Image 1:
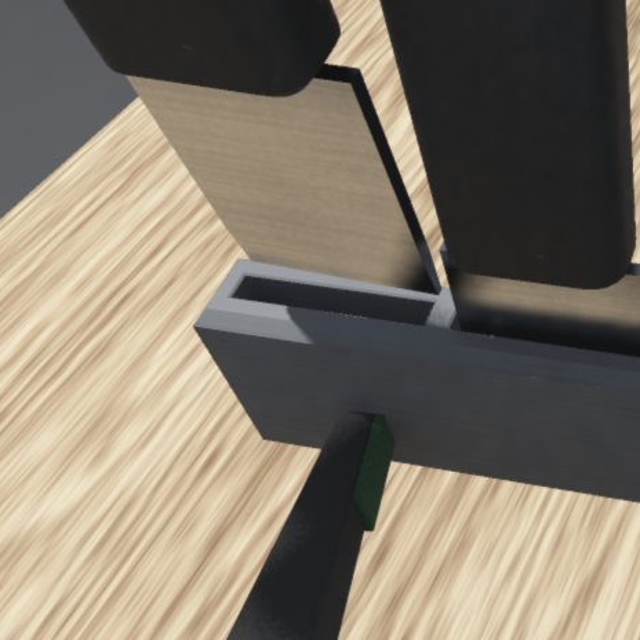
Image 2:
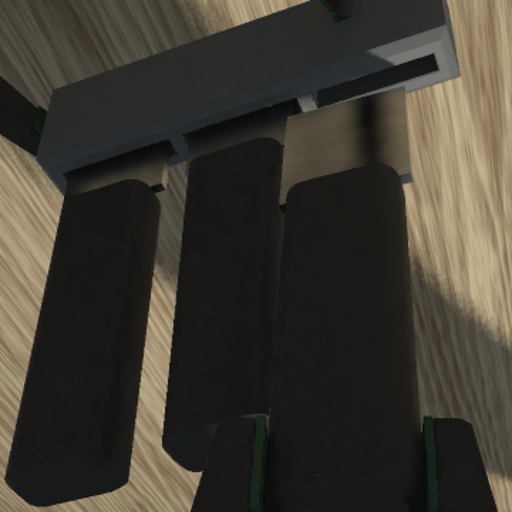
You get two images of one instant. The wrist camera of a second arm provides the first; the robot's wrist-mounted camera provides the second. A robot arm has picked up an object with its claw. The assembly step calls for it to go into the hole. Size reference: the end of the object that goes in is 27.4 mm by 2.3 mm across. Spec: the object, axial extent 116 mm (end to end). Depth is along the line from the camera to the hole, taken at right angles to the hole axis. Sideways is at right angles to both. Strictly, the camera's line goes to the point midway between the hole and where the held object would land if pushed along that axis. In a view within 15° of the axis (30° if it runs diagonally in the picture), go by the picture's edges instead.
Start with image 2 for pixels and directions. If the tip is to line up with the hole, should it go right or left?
Right
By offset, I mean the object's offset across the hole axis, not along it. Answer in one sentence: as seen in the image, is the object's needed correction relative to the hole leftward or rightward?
Its needed correction is rightward.
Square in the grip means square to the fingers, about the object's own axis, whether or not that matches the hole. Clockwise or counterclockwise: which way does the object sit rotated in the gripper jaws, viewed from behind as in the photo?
Counterclockwise
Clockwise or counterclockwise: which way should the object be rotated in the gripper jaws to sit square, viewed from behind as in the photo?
Clockwise
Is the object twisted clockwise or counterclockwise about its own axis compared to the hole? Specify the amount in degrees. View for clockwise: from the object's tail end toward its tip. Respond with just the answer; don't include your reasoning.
2.9 deg clockwise
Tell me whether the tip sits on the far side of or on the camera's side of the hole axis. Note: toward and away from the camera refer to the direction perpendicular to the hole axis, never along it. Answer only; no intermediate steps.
Camera's side
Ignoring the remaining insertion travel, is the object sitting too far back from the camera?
No.
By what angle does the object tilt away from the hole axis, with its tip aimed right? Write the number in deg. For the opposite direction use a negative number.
1.6
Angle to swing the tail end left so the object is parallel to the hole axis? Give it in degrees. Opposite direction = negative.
-1.6
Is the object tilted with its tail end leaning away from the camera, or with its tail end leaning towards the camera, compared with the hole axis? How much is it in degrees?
6.5 deg towards
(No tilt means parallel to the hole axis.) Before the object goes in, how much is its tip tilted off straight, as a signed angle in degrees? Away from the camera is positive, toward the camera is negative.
+6.5°
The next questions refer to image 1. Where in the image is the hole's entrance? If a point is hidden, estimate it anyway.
[331, 298]
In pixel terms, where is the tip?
[345, 274]
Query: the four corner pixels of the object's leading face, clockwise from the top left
[255, 254], [442, 288], [438, 295], [251, 260]
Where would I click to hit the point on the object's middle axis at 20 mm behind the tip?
[288, 166]
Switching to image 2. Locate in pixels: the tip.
[345, 103]
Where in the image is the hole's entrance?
[374, 82]
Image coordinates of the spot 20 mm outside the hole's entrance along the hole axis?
[379, 137]
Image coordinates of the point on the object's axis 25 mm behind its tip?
[345, 165]
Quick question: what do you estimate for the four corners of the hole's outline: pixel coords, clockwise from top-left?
[310, 93], [433, 54], [439, 70], [317, 109]
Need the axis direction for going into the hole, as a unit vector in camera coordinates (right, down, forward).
[-0.03, -0.80, 0.59]
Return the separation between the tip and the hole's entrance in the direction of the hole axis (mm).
9.1
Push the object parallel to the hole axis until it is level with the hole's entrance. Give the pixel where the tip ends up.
[344, 79]
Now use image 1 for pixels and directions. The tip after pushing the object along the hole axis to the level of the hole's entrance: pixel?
[363, 320]
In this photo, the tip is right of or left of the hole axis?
Right
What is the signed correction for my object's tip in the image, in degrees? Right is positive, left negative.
-4.2°
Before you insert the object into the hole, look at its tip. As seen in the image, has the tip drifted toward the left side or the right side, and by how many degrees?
The right side, 4.2 degrees
